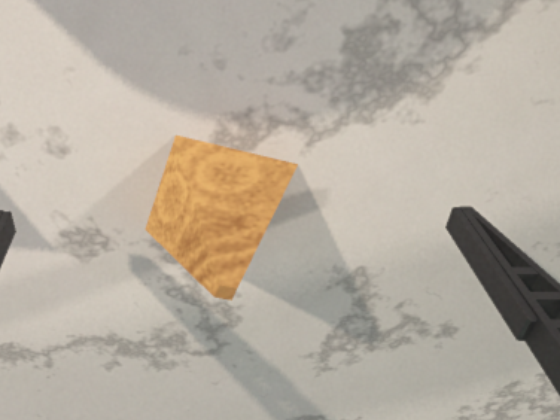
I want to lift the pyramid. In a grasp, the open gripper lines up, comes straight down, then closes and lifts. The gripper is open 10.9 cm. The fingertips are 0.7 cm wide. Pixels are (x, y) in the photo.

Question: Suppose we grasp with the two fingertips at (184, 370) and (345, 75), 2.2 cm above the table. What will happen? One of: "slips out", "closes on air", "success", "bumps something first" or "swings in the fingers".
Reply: success
